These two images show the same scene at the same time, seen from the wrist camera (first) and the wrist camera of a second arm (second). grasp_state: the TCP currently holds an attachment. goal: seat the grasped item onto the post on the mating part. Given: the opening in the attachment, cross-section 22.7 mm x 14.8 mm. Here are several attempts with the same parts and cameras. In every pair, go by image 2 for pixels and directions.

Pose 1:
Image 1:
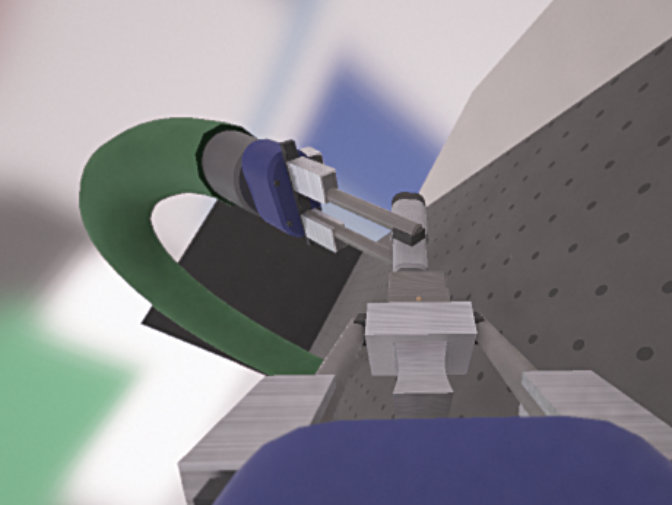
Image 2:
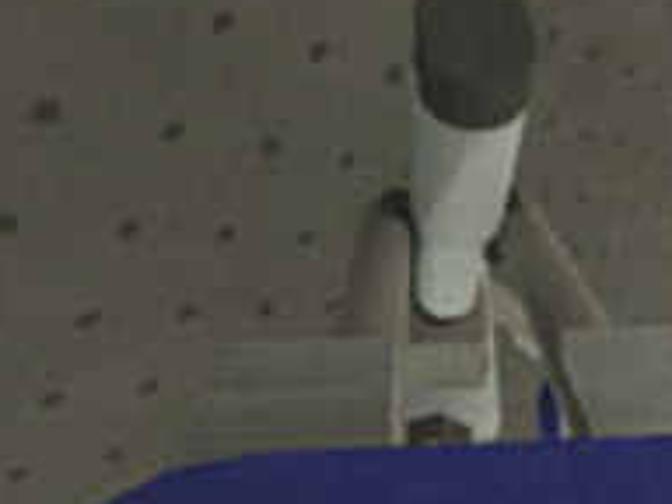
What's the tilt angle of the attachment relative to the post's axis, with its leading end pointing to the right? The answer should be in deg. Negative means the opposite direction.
0
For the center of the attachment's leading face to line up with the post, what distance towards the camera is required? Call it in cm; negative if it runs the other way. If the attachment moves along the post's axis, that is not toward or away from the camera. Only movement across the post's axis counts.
+0.36
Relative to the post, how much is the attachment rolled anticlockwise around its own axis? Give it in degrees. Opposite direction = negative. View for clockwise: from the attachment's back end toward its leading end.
+3
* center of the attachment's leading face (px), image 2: [438, 288]
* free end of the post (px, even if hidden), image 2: [444, 281]

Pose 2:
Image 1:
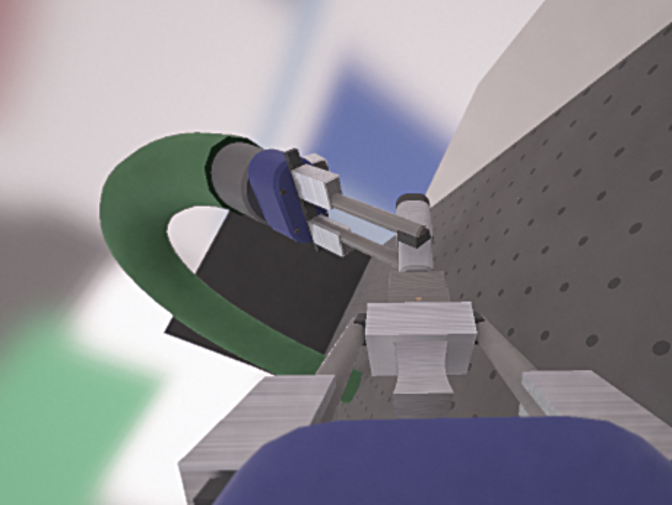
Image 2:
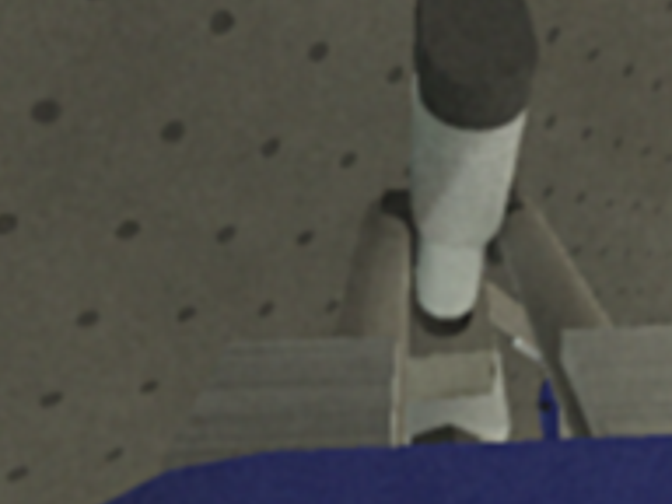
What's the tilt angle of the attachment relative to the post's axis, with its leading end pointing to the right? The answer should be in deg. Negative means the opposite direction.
0
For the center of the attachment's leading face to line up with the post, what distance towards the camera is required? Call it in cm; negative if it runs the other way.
0.00
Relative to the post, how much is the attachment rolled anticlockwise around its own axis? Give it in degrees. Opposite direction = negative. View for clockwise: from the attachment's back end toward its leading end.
0
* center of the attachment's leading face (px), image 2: [442, 298]
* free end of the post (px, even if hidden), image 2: [444, 281]
